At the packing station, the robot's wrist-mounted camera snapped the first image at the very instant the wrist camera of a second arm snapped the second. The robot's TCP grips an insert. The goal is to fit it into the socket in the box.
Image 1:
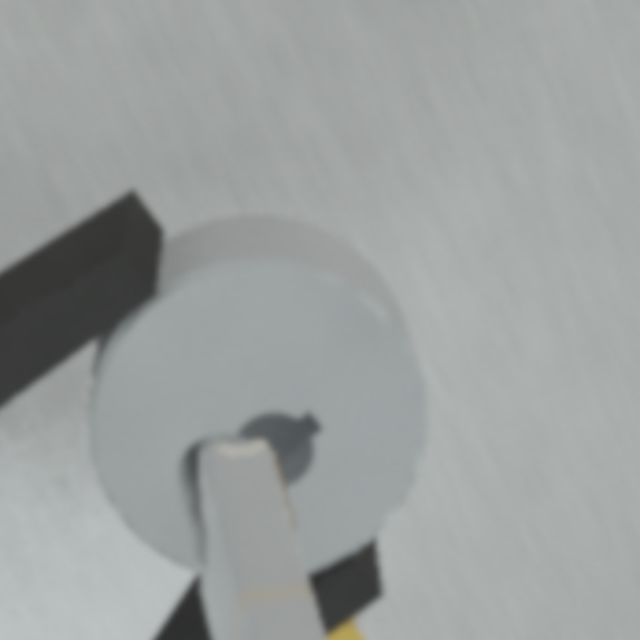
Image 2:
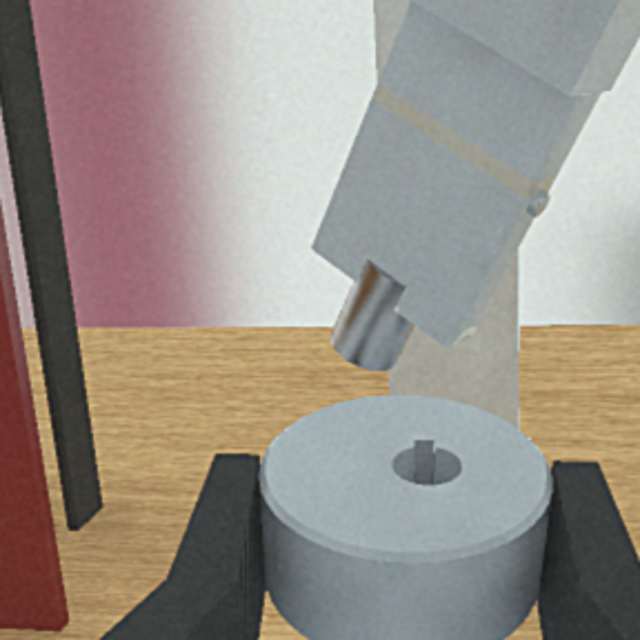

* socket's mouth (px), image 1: [273, 451]
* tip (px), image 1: [218, 465]
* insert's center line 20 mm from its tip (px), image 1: [259, 619]
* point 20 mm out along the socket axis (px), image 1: [281, 534]
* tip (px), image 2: [363, 349]
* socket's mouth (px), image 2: [427, 465]
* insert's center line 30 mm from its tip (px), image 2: [480, 98]
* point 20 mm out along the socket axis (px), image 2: [434, 314]
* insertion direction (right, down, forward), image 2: [0.01, 0.84, 0.55]
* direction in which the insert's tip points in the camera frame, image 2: [-0.36, 0.74, 0.57]
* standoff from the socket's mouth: 16.3 mm
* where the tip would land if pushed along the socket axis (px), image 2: [361, 471]
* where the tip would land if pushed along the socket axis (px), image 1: [216, 401]

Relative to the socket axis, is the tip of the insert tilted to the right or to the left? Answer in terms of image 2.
left

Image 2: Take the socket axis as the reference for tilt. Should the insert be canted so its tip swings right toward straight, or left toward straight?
Right

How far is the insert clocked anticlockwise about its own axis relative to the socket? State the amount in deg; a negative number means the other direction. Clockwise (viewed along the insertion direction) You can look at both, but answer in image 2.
-36

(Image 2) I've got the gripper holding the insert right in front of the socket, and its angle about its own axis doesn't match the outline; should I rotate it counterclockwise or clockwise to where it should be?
Rotate it 36° counterclockwise.

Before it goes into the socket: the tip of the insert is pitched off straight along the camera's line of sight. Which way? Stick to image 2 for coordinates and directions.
Away from the lens

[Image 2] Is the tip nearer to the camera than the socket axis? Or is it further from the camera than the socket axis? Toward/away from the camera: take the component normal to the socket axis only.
nearer

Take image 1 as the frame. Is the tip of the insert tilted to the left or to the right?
The tip is tilted to the left.

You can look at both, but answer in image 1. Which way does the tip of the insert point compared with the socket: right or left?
Left
